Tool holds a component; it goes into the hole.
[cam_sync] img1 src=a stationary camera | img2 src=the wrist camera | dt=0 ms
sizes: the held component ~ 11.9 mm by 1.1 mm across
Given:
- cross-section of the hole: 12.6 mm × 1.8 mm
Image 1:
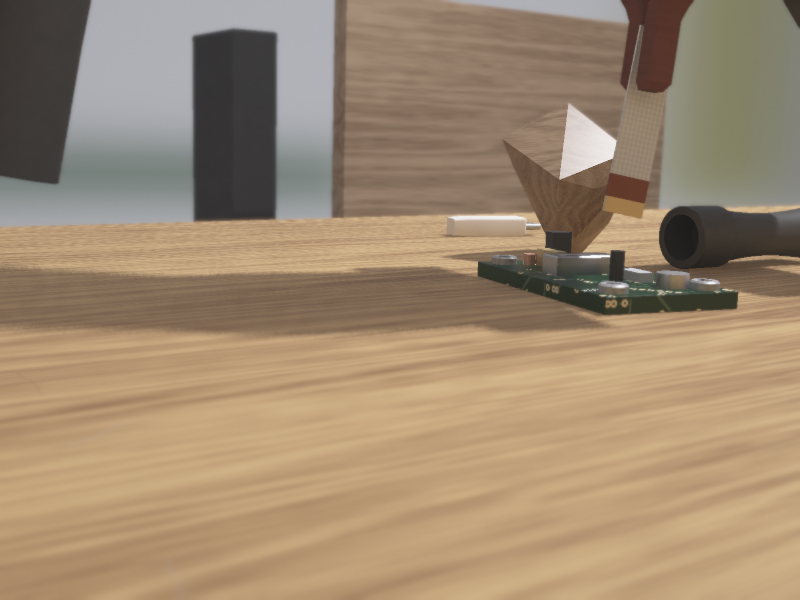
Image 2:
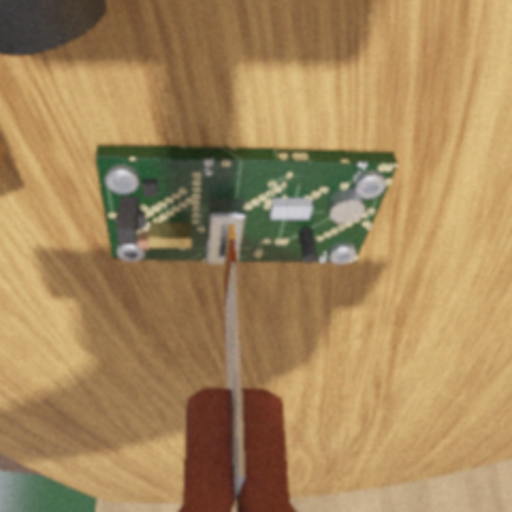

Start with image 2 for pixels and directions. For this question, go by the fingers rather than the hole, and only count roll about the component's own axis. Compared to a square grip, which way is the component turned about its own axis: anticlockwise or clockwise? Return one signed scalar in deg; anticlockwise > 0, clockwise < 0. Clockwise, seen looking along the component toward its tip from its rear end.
0
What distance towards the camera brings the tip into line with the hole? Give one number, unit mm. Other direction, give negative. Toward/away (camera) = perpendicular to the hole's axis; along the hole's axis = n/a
-12.2
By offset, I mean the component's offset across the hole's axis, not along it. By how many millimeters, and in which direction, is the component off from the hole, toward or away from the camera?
12.2 mm toward the camera
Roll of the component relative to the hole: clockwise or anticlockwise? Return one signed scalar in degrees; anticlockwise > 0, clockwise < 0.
-1
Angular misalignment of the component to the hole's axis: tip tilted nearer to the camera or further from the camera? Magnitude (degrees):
further, 10°
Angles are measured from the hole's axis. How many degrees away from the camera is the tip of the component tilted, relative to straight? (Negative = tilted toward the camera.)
10°
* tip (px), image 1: (622,214)
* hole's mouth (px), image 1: (580,254)
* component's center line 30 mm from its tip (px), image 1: (644,101)
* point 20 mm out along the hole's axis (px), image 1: (585,177)
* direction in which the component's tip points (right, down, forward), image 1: [-0.18, 0.98, 0.08]
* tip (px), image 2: (228,246)
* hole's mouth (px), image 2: (225,241)
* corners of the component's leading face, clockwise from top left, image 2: (229,224), (234,224), (228,267), (223,267)
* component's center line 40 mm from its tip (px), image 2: (235,436)
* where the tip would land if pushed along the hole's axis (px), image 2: (227,206)
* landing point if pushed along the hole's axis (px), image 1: (619,253)
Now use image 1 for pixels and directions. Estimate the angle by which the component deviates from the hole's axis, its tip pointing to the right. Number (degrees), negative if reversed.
-8
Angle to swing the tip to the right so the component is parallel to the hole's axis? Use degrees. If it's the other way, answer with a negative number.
+8
